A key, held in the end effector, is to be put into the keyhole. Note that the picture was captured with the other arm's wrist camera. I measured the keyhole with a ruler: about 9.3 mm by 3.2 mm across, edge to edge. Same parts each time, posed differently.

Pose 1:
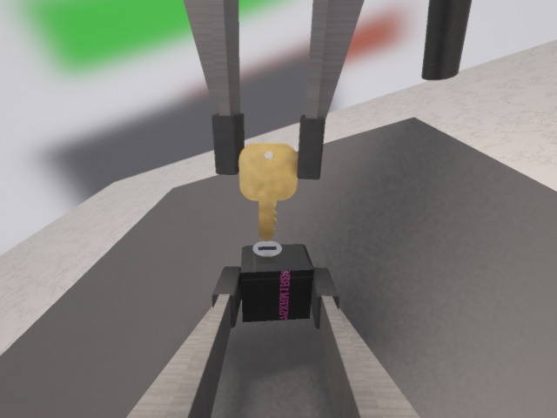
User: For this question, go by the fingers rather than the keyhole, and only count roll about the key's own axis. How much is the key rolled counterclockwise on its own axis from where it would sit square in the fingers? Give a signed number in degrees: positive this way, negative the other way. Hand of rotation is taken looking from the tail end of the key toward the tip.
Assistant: 12.0
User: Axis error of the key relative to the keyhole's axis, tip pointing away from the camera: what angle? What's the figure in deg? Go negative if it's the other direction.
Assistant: 0.0
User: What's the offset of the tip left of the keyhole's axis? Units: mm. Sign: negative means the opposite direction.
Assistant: 0
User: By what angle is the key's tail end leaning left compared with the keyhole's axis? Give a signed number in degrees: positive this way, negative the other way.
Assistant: 0.0
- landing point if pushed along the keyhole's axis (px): [267, 248]
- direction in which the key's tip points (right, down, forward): [-0.02, 0.93, 0.38]

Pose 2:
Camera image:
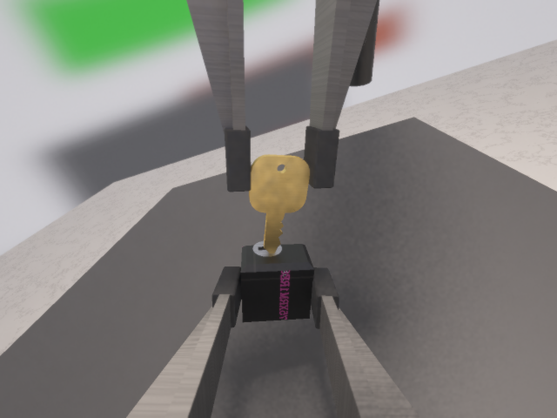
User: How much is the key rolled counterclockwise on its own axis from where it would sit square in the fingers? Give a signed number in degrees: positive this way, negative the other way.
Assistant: 0.5
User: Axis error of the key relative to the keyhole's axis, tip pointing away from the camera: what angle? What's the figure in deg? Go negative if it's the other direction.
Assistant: -0.6
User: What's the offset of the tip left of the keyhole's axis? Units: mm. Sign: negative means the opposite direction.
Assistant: -2
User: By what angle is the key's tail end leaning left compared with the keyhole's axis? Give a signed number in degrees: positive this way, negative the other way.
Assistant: -4.3
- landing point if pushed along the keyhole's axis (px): [271, 252]
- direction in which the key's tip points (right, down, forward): [-0.10, 0.93, 0.37]

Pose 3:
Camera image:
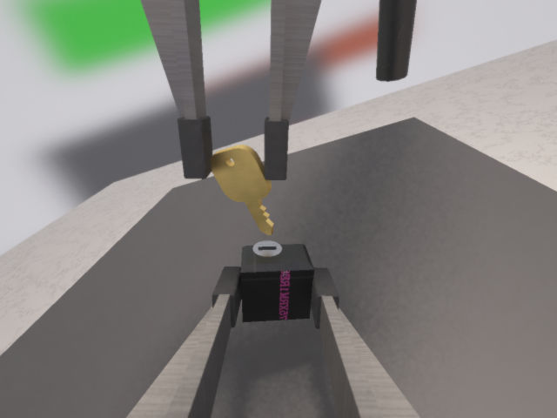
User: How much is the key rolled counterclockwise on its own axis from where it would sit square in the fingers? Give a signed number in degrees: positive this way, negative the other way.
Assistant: -25.8
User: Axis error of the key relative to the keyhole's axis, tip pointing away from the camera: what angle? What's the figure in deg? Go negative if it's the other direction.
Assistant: 6.5
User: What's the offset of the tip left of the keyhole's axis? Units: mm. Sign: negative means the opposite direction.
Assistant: -1
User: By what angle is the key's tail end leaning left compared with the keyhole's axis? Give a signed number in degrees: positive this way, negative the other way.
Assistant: 24.2
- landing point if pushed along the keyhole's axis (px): [270, 244]
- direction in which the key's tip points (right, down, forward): [0.39, 0.81, 0.44]

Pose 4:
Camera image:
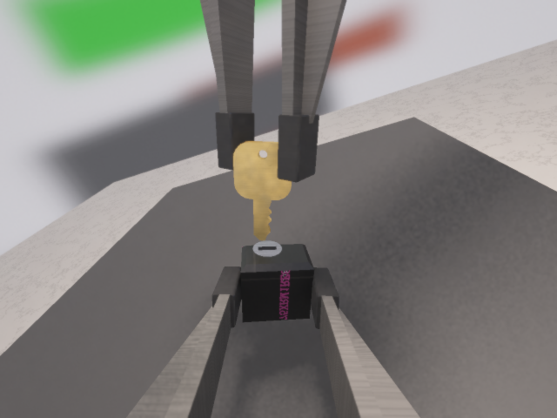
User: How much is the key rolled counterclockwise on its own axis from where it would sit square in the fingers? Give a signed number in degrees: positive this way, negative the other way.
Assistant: 28.1
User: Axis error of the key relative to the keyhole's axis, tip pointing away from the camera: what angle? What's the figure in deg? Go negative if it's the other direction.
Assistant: 0.0
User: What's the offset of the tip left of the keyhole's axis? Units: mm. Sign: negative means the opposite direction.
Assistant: 2
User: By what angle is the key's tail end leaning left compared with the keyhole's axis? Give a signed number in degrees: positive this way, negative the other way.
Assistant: 0.0
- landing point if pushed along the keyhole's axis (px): [262, 248]
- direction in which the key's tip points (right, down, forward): [-0.02, 0.93, 0.38]

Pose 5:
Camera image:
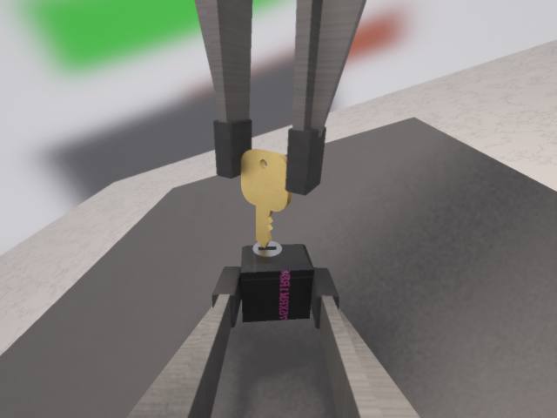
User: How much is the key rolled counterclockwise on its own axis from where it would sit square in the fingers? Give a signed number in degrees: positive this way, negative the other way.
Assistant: -5.6
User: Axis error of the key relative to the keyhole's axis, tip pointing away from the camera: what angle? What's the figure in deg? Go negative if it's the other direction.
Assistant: 1.5
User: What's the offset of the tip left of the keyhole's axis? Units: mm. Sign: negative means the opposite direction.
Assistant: 2
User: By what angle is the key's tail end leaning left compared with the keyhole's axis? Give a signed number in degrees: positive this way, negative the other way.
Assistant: -0.6
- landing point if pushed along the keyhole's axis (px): [264, 248]
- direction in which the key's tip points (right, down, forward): [-0.03, 0.92, 0.40]

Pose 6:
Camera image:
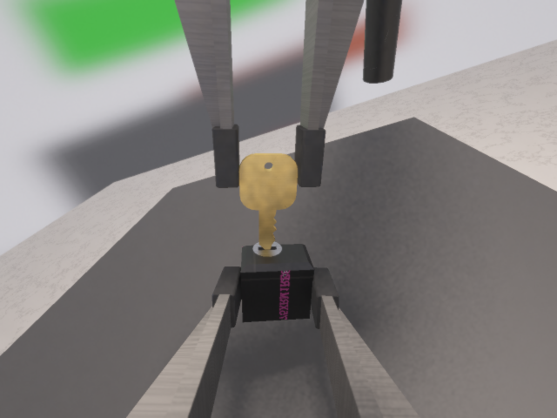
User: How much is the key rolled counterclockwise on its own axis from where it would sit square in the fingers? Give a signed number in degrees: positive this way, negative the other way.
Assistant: 0.0
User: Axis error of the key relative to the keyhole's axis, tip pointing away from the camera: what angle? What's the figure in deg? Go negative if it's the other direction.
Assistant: 0.0
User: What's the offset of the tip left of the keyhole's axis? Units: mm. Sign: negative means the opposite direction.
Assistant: 0
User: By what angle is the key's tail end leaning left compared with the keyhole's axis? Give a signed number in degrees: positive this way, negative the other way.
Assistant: 0.0
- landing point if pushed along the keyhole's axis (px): [267, 248]
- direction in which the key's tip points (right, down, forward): [-0.02, 0.93, 0.38]
